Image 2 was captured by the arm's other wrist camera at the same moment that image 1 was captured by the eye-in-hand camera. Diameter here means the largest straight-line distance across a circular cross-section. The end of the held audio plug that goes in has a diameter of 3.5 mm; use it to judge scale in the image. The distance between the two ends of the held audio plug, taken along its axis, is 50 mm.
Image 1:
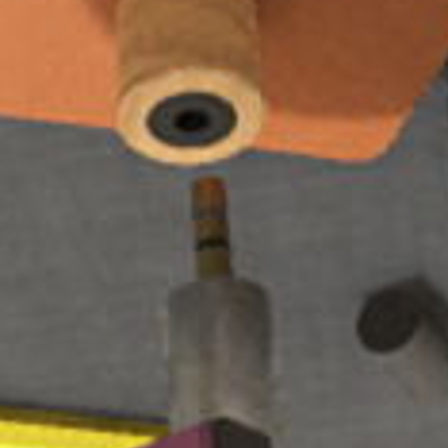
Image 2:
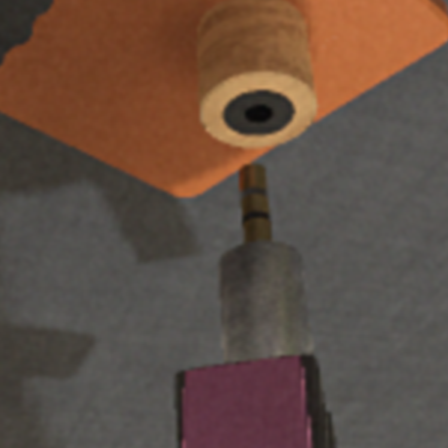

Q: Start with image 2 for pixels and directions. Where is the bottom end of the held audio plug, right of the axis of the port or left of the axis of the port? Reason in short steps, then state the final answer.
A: Tip at (251,167), port at (258,113)
Gap along the axis ≈ 8.7 mm
Pushed straight in, it lands at (247,115)
Its miss has a component of 11.7 px left
Scale that way ≈ 7.55 px/mm
Offset = 11.7 / 7.55 = 1.5 mm
Answer: left

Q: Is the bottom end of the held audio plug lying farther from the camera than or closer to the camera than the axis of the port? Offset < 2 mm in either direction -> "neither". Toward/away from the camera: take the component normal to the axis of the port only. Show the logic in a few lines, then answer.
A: Image 2: tip at (251,167), port at (258,113)
Image 1: tip at (208,182), port at (191,120)
Let g be the gap along the axis, d the offset away from image 2's camera, and s the offset to the right in image 2
s ≈ -1.5 mm
In image 2 it looks 6.8 mm out along the axis: 0.77 g + 0.64 d + 0.01 s = 6.8
In image 1 it looks 6.2 mm out along the axis: 0.78 g - 0.54 d + 0.33 s = 6.2
Solving: g = 8.7 mm, d = 0.2 mm
Answer: neither

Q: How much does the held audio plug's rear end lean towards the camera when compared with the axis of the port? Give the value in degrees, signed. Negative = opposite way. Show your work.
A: Tip at (251,167)
20 mm back along its center line: (264,307)
If it were straight, that would be at (264,307)
The difference has a component of 0.0 px closer to the camera
At about 3.92 px/mm, that's 0.0 / 3.92 = 0.0 mm
Its rear end leans asin(0.0 / 20) = 0° that way
Answer: 0
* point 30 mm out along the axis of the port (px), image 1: (209,381)
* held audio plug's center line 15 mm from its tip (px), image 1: (217,314)
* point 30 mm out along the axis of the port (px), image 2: (278,316)
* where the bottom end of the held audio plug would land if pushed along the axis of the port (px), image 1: (203,114)

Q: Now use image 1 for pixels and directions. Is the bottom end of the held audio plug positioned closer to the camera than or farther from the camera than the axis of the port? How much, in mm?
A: 0.9 mm closer

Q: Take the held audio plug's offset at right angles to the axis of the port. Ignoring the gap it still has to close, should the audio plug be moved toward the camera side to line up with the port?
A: No
